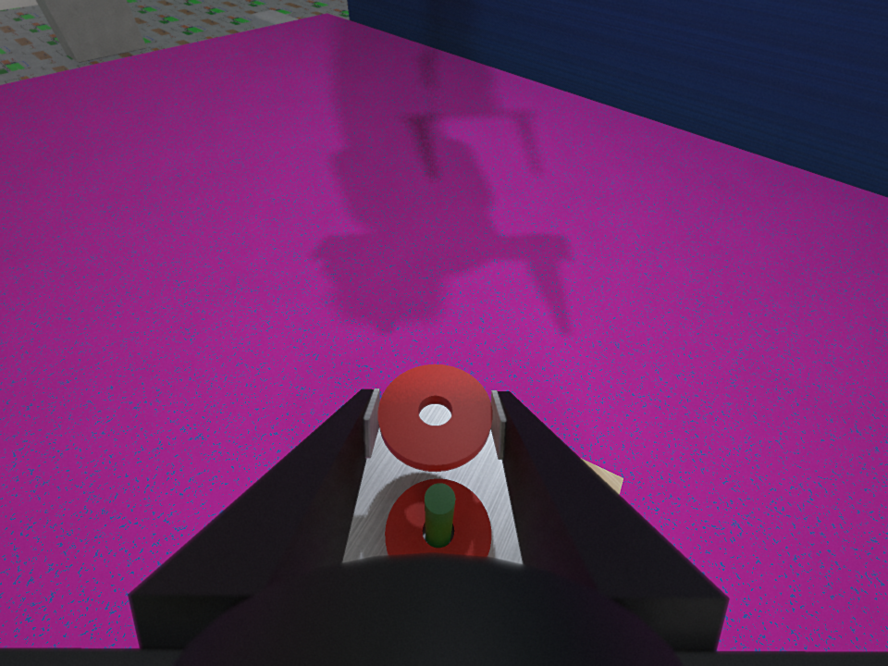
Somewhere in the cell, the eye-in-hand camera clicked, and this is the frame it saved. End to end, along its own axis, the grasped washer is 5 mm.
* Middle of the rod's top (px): [439, 498]
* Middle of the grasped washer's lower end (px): [435, 418]
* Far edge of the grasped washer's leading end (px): [436, 373]
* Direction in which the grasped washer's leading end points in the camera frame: [-0.02, 0.65, 0.76]
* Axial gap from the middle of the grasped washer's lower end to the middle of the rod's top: 0.1 mm
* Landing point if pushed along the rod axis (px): [435, 418]
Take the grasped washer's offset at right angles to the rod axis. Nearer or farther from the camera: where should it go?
nearer
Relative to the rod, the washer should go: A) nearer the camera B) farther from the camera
A
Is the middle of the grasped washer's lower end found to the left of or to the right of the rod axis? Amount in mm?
Left, 1.9 mm
